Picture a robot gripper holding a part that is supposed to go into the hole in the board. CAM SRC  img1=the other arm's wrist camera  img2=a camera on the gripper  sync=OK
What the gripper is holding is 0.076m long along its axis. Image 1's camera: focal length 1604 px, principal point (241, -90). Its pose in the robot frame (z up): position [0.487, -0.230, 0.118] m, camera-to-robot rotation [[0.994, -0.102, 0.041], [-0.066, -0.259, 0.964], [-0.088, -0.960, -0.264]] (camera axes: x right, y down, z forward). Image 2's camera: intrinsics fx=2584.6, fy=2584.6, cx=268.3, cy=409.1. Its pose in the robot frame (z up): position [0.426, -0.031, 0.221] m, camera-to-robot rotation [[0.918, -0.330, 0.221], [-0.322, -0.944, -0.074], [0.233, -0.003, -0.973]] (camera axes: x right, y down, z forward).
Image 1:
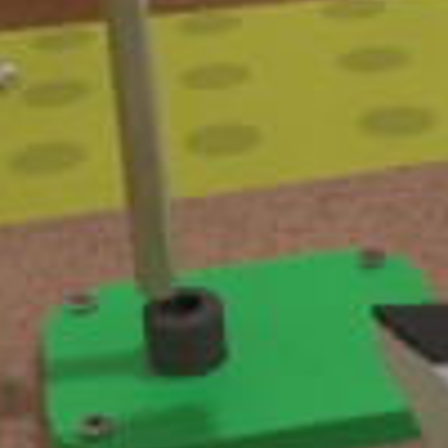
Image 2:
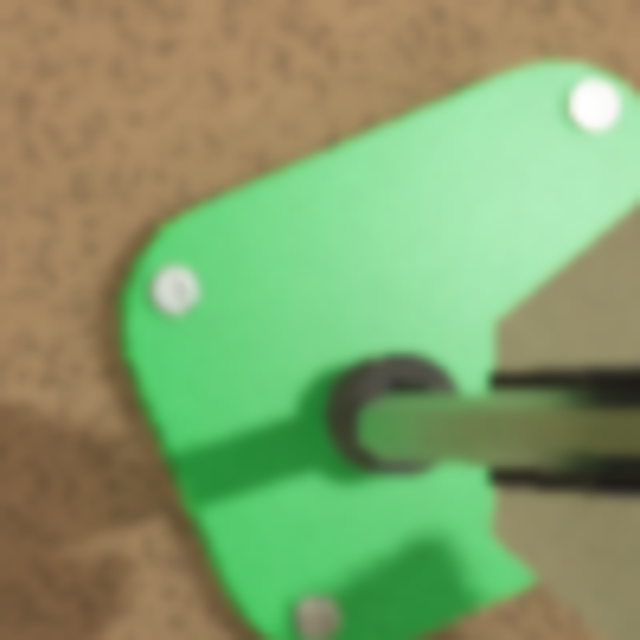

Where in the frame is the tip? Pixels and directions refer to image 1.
(158, 292)
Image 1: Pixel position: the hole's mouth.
(182, 304)
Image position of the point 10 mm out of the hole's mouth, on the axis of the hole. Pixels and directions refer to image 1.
(174, 231)
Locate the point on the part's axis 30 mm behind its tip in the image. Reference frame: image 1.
(132, 65)
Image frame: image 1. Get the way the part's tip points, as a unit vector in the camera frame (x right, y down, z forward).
[0.09, 0.96, 0.26]
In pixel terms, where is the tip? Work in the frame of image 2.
(384, 427)
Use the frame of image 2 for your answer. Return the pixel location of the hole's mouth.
(407, 414)
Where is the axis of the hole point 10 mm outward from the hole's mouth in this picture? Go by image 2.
(443, 414)
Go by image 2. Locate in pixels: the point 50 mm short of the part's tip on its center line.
(608, 431)
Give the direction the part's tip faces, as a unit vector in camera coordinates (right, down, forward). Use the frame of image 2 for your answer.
[-0.23, 0.00, 0.97]
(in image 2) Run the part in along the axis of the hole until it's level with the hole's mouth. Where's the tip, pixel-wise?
(377, 427)
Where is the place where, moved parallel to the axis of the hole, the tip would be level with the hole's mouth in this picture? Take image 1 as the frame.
(159, 307)
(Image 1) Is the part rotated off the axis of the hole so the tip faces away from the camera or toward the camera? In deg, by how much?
0.0 degrees
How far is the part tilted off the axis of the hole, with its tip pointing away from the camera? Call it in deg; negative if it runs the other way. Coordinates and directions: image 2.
0.0
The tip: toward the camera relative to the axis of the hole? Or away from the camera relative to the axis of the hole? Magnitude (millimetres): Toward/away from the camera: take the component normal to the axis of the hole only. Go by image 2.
toward, 2.5 mm
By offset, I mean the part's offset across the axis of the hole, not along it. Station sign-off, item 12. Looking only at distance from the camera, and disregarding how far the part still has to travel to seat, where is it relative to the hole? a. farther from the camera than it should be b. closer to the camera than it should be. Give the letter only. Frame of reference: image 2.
b
